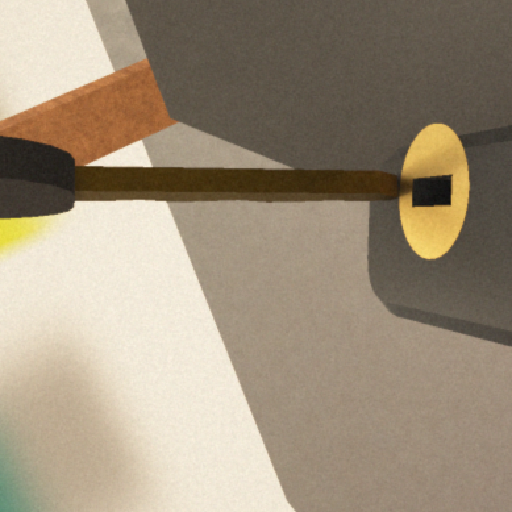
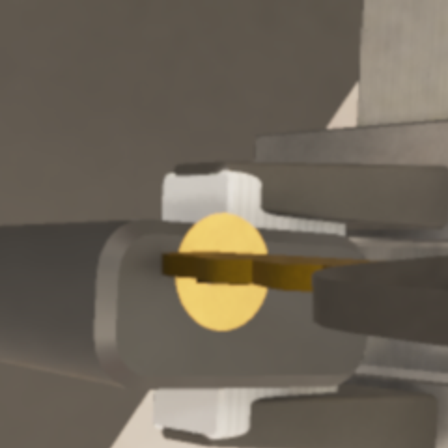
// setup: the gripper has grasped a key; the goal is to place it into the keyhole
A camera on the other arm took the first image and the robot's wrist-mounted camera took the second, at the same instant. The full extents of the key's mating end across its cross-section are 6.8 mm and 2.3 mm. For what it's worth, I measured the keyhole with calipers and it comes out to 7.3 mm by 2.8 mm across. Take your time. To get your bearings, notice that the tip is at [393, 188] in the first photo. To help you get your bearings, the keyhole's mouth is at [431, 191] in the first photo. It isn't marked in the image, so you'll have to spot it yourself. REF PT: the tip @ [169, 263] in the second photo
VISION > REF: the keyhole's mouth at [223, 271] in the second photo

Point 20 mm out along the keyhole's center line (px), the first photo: [227, 181]
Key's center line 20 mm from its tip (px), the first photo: [204, 186]
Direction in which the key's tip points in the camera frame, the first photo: [0.97, 0.00, 0.22]
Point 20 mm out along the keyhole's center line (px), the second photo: [358, 275]
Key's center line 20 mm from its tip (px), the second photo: [292, 273]
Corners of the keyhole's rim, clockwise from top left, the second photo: [196, 257], [250, 260], [249, 286], [195, 283]
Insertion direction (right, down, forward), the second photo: [-0.47, -0.04, 0.88]
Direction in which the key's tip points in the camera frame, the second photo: [-0.43, -0.07, 0.90]
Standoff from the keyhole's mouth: 0 mm
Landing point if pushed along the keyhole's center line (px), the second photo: [168, 263]
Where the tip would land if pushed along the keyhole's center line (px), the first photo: [395, 188]
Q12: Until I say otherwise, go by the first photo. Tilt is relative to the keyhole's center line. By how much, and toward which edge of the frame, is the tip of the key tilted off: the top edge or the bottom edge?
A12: 2° toward the top edge
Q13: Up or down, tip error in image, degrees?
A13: Up 2°
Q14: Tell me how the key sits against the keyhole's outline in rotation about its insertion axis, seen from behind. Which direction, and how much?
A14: Counterclockwise, 7 degrees
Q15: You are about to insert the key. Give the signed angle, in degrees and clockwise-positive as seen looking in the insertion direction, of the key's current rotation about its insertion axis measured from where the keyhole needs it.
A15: -7°
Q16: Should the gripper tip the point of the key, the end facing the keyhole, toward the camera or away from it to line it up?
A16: Away from it
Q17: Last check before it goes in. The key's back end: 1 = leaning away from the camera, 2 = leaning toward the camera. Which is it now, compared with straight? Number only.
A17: 1
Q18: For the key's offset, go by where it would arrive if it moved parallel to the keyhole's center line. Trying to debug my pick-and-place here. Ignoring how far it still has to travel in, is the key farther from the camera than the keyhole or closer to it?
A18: Farther
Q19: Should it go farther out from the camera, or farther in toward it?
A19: Farther in toward the camera, 7 mm.
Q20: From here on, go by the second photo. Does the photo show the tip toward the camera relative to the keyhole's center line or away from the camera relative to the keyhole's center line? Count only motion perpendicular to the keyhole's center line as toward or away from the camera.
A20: Toward
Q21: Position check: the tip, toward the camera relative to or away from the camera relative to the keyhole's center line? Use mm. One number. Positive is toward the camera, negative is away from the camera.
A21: 7
